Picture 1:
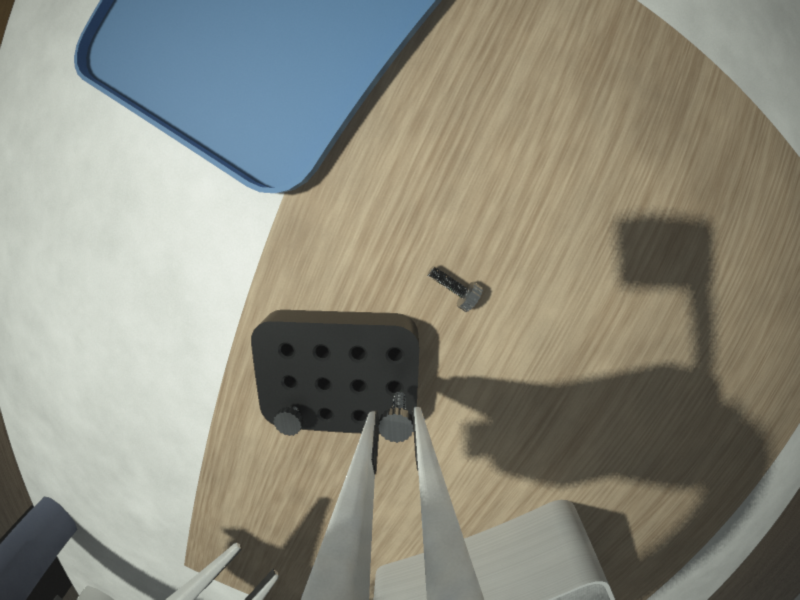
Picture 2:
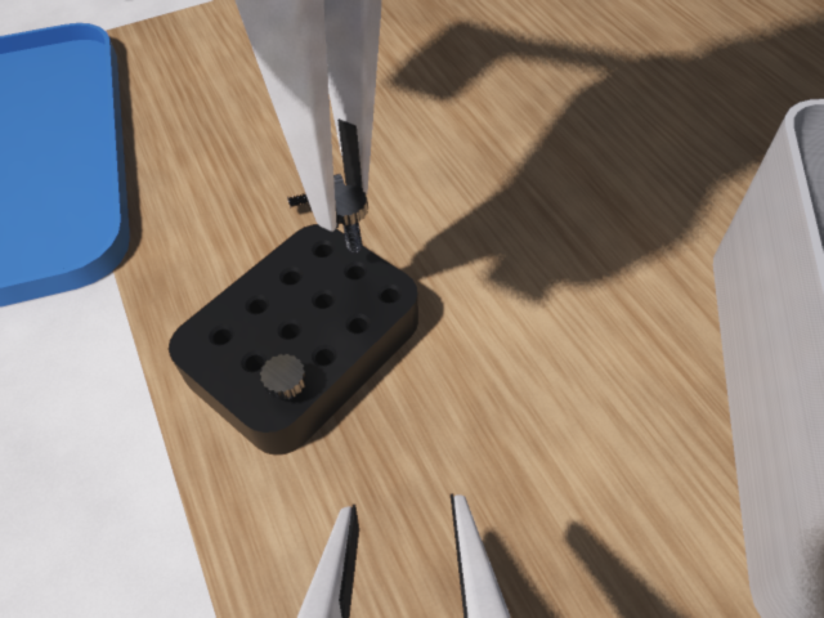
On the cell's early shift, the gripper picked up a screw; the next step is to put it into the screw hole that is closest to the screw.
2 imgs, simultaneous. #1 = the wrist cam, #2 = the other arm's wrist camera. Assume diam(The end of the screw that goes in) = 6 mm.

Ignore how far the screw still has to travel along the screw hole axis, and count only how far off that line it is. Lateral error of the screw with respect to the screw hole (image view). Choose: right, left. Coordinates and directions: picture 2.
Right

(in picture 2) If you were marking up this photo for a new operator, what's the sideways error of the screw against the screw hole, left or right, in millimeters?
Right, 1.2 mm

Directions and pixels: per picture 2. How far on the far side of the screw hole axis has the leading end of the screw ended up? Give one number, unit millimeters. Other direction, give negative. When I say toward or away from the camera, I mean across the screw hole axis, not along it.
2.8

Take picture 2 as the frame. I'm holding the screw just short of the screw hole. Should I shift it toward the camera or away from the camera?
I should shift it toward the camera.

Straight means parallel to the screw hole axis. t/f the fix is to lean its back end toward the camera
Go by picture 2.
false

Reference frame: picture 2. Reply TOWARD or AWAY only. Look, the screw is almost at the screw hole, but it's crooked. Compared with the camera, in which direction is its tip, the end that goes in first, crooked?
AWAY
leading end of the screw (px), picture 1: (399, 397)
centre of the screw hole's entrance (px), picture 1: (394, 388)
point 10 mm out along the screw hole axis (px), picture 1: (393, 398)
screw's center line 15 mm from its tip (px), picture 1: (397, 415)
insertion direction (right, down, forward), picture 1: [0.02, -0.28, 0.96]
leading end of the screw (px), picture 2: (355, 246)
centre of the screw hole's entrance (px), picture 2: (355, 270)
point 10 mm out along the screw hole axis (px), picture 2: (352, 253)
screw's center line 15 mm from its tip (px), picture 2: (350, 219)
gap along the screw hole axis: 10.8 mm
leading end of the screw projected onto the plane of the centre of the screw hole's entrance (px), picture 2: (357, 264)
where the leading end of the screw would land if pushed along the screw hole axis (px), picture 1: (400, 386)
